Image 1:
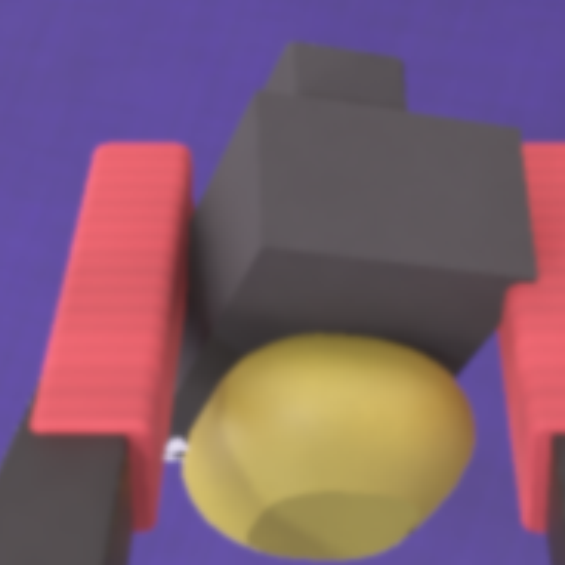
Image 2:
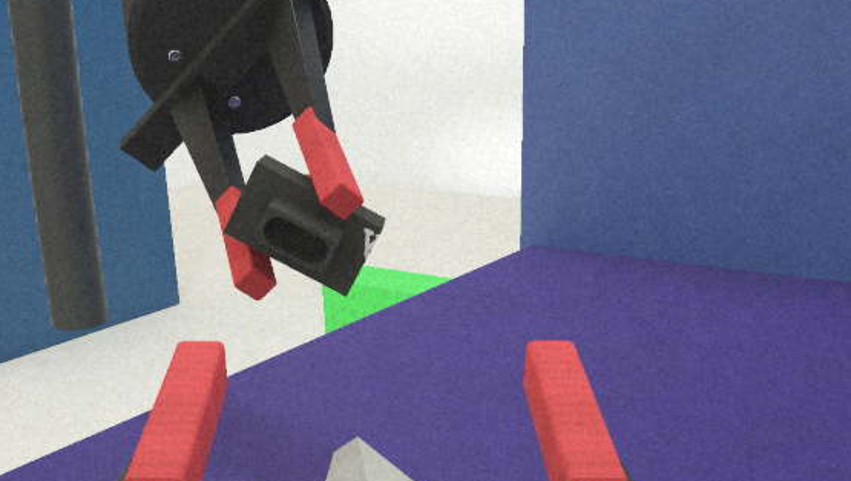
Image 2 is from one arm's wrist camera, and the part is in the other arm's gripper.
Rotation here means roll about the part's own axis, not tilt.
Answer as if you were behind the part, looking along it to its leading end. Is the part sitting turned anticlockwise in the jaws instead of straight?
No
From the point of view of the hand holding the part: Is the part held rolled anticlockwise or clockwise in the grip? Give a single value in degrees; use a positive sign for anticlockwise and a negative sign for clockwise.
-18
